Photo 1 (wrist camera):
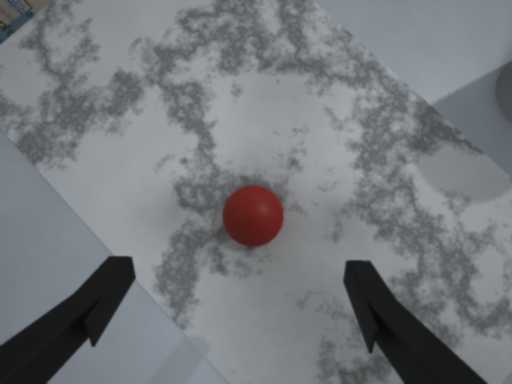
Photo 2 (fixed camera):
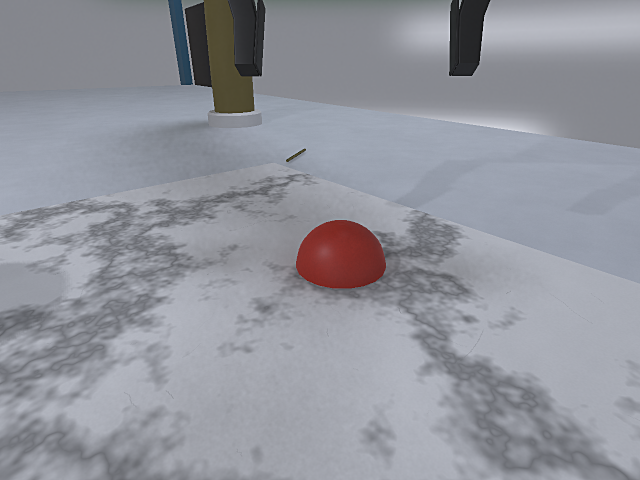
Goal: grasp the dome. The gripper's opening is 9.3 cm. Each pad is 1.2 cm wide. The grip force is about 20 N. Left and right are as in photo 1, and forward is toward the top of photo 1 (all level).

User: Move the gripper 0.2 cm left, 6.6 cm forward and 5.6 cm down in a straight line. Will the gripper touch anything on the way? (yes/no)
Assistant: no
